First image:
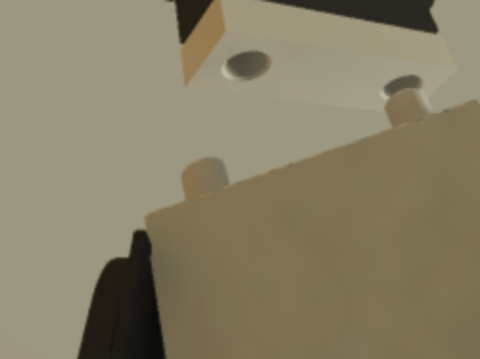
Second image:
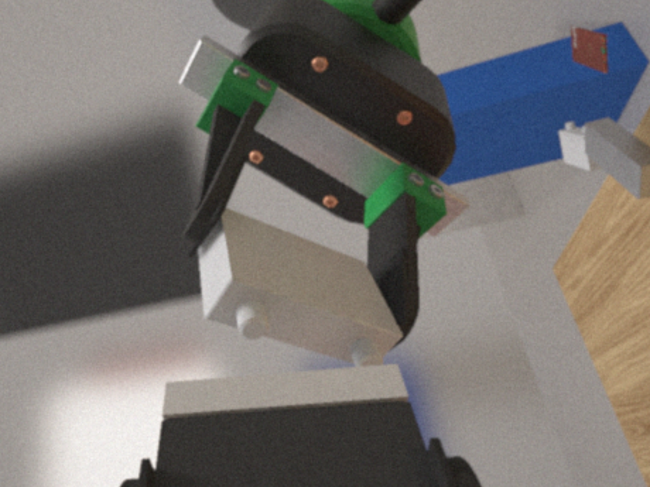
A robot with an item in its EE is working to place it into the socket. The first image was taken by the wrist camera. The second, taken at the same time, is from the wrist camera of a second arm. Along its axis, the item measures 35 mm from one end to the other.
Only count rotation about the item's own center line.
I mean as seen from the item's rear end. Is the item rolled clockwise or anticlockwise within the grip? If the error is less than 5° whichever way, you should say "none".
none
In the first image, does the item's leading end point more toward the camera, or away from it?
away
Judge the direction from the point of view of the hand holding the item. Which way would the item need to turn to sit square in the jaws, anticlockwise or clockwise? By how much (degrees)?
1.9° anticlockwise
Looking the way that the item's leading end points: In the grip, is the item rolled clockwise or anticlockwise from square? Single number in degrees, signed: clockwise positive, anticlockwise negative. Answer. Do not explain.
+1.9
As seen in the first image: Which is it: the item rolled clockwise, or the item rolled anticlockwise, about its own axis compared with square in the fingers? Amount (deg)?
1.9° clockwise
